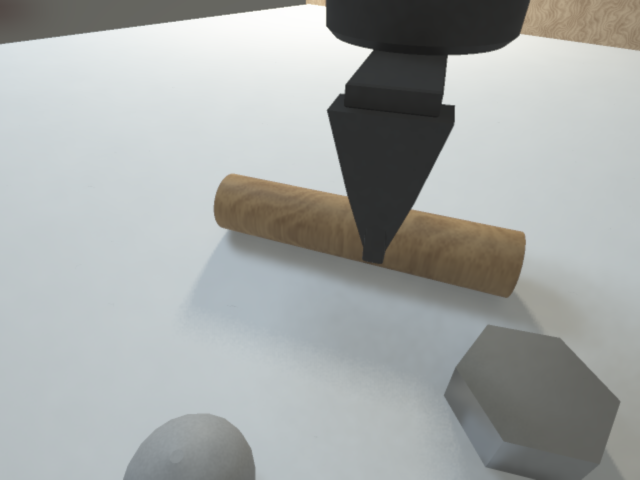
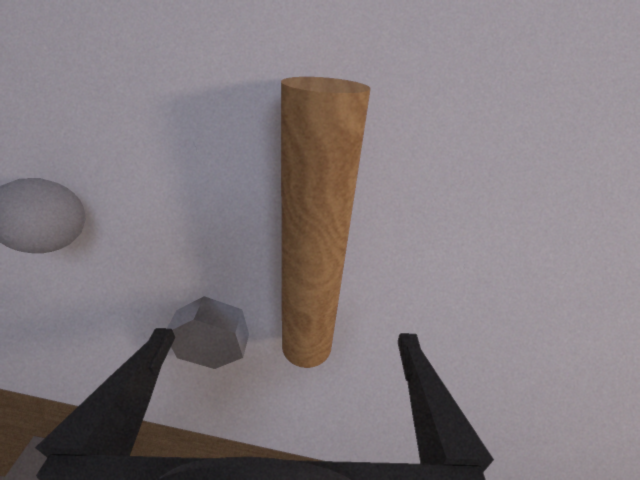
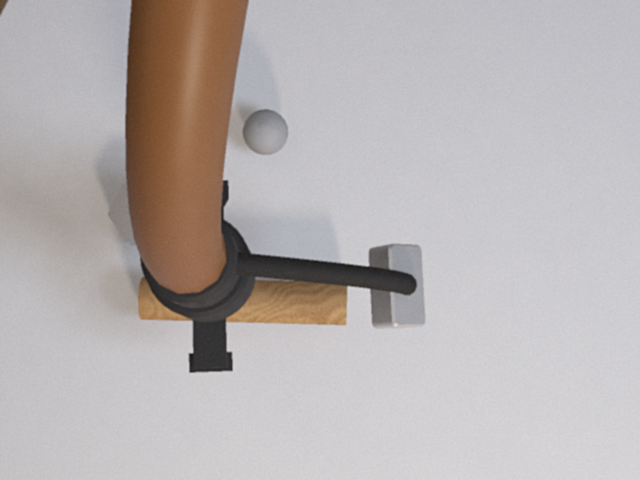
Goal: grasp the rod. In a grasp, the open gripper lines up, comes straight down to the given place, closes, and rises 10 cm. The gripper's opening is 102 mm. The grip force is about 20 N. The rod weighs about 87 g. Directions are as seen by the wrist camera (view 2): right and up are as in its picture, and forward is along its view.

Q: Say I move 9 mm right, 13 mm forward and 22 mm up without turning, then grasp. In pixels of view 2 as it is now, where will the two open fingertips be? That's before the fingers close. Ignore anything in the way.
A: (205, 280) and (409, 283)

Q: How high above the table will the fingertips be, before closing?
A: 33 mm

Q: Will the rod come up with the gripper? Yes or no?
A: No

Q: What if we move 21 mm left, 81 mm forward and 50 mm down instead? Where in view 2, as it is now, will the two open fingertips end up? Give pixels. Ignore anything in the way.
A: (198, 368) and (340, 371)

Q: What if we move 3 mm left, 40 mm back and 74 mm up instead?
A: (105, 143) and (419, 147)

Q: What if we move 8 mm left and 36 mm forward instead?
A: (189, 313) and (367, 317)

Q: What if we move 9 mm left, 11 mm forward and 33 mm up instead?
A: (166, 259) and (372, 262)

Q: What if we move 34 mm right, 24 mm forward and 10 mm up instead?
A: (258, 300) and (449, 304)
